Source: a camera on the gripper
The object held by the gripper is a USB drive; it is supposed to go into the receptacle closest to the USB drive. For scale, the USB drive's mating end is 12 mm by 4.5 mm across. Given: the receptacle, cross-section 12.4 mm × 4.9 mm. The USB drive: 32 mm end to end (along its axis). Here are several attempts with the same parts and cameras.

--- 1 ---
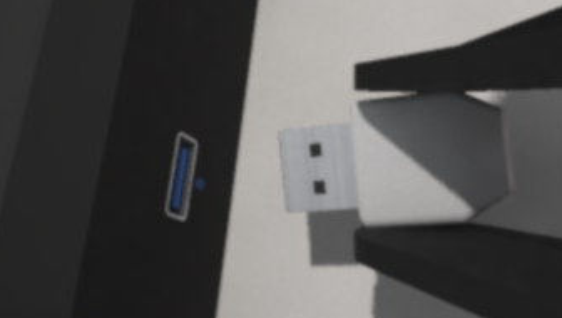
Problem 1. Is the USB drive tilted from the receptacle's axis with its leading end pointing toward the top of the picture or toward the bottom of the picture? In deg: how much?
4° down
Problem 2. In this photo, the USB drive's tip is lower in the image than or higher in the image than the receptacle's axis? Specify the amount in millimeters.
0.6 mm higher

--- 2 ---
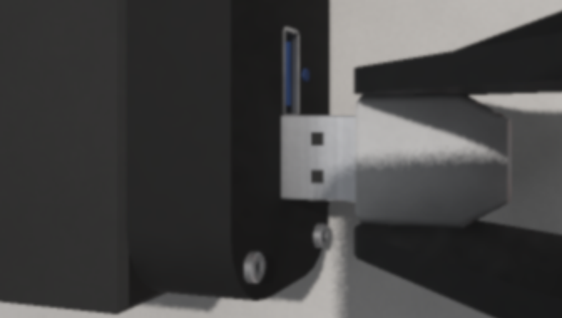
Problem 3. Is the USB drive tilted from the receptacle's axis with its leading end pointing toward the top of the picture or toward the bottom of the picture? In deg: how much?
0°
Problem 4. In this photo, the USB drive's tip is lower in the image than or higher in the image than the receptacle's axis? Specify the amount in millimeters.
12.3 mm lower
